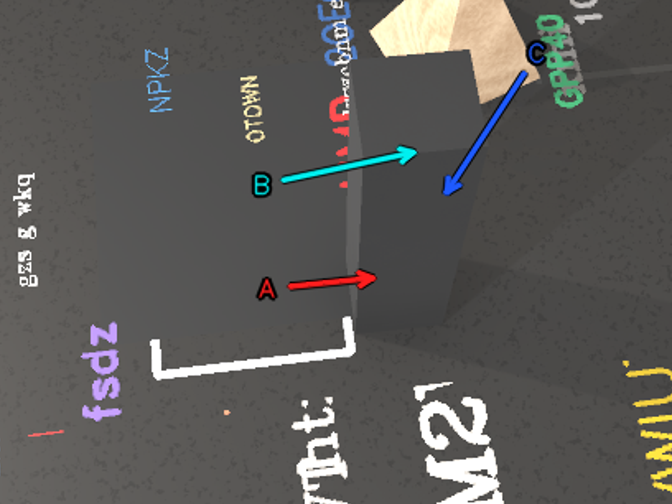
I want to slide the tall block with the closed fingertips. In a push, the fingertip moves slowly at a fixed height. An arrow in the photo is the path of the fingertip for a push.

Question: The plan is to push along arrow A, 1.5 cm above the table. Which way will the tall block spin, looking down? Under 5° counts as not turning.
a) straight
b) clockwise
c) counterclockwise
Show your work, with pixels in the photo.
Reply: The push goes from (290, 286) to (372, 278).
In the photo, it goes mostly right.
The center of mass is at (403, 214). Projected to the push's height, it's at (395, 276).
The push's line passes through the center of mass.
Pushing right, through the center of mass, slides it with almost no turn.
Answer: a
